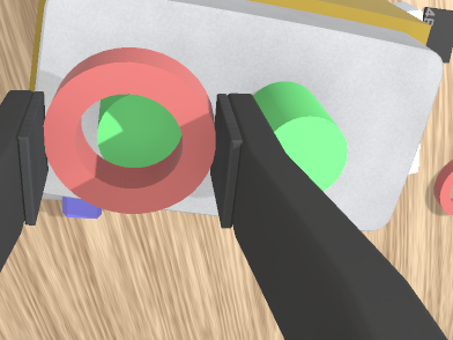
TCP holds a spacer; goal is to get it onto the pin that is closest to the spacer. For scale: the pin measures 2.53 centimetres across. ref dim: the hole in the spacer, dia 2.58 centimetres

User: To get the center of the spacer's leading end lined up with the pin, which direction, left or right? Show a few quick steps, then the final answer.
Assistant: Leading end at (131, 124), pin at (145, 137)
Gap along the axis ≈ 2.5 mm
Pushed straight on, it lands at (131, 120)
Its miss has a component of 13.1 px left
Scale that way ≈ 3.89 px/mm
Offset = 13.1 / 3.89 = 3.4 mm
Final answer: right

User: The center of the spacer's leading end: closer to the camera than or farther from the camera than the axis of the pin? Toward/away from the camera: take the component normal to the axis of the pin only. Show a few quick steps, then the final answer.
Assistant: Leading end at (131, 124), pin at (145, 137)
Gap along the axis ≈ 2.5 mm
Pushed straight on, it lands at (131, 120)
Its miss has a component of 18.1 px closer to the camera
Scale that way ≈ 3.54 px/mm
Offset = 18.1 / 3.54 = 5.1 mm
Final answer: closer

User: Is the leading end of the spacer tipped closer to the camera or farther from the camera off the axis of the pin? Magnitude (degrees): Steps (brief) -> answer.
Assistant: If it were straight, the spacer would be seen about 24° from end-on
It's seen about 28° from end-on
Its tail end leans 28 - 24 = 4° farther from the camera, so its leading end points closer to the camera
Final answer: closer, 4°

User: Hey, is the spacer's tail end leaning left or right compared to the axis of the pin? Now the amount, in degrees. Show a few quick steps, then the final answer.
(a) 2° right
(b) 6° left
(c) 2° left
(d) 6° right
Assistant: Leading end at (131, 124)
10 mm back along its center line: (128, 143)
If it were straight, that would be at (132, 141)
The difference has a component of 4.2 px left
At about 4.23 px/mm, that's 4.2 / 4.23 = 1.0 mm
Its tail end leans asin(1.0 / 10) = 6° that way, so its leading end points right
Final answer: b

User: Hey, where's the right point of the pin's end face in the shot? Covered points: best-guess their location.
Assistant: (194, 134)

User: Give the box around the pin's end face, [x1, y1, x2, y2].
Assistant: [97, 91, 194, 179]

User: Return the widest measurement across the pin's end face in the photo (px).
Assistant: 97 px

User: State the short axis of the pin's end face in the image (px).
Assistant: 87 px

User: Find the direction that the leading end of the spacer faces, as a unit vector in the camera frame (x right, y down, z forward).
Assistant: [0.10, -0.44, 0.89]
